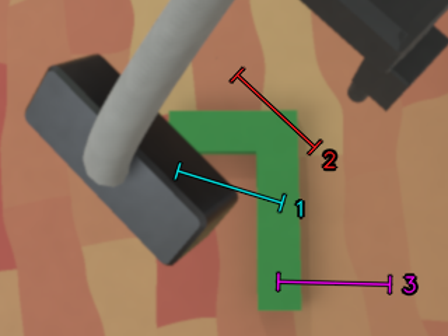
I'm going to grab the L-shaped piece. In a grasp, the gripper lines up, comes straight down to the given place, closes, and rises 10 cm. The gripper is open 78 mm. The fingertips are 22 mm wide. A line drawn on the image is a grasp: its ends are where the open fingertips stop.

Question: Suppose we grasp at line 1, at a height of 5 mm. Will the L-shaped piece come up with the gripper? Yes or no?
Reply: No
